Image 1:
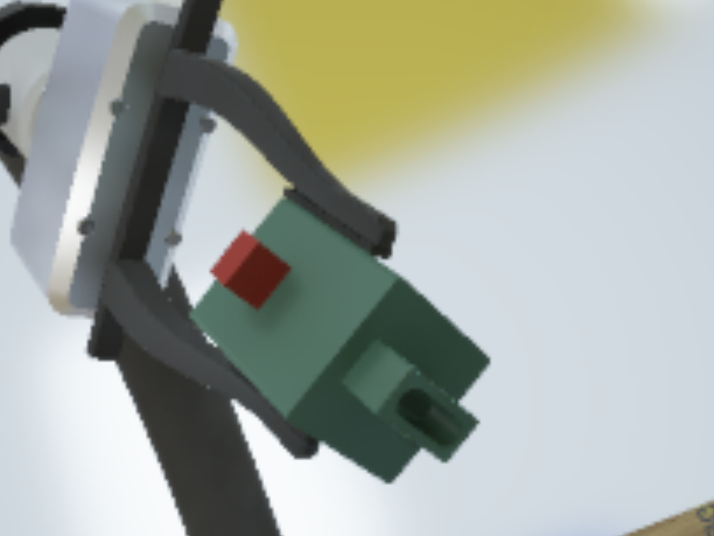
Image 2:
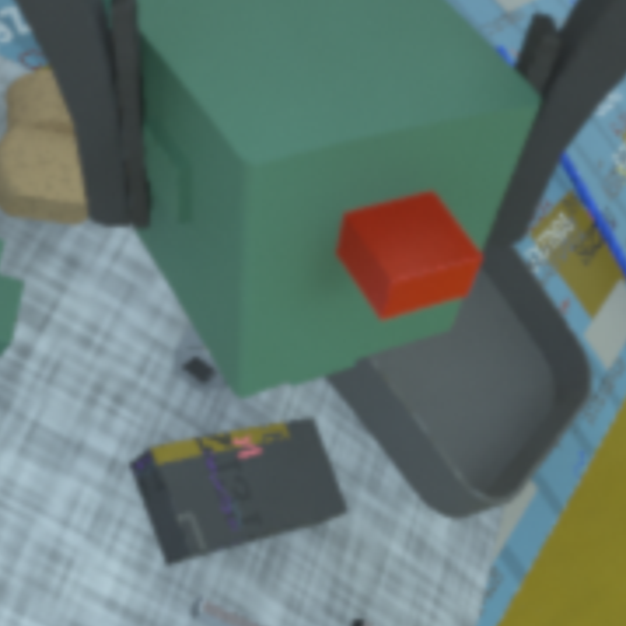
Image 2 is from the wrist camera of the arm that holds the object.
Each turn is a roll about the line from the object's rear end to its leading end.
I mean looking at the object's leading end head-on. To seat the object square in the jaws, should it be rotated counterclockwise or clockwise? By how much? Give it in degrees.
counterclockwise, 25°
